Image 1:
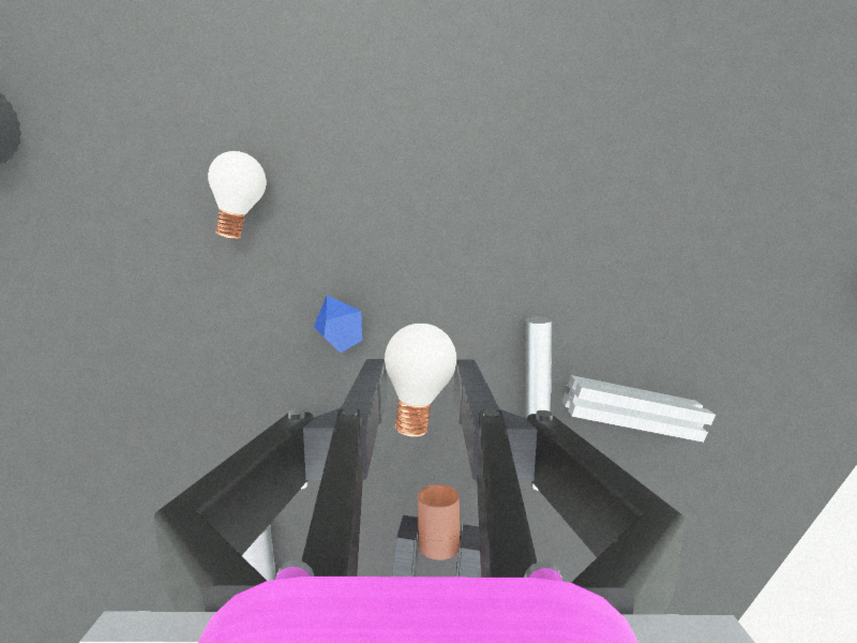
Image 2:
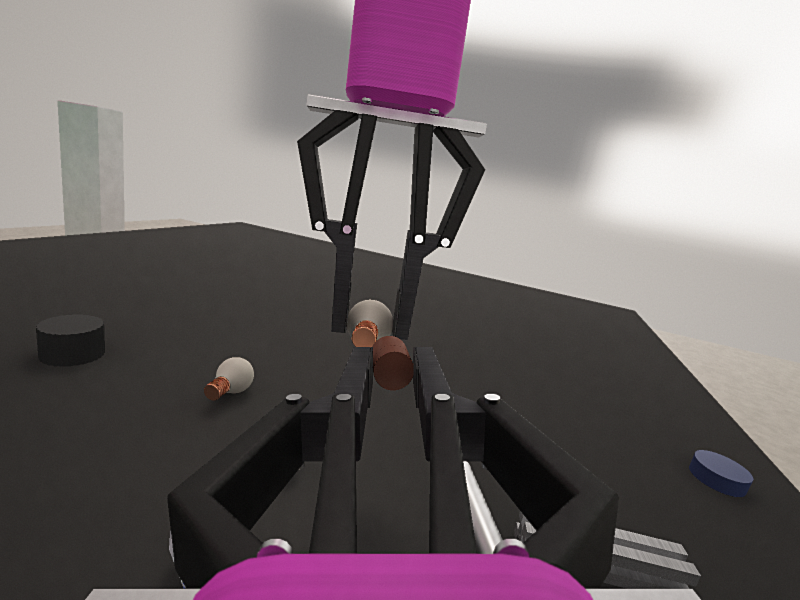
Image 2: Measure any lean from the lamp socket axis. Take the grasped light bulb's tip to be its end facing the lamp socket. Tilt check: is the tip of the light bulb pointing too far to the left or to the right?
left

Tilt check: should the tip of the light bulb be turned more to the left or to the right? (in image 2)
right

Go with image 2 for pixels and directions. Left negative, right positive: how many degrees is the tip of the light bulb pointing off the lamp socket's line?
-9.5°

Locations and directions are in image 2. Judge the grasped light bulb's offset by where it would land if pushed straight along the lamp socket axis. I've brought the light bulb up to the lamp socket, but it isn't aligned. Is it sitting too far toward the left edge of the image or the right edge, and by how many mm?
The left edge, 11 mm

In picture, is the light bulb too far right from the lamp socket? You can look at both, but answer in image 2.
No
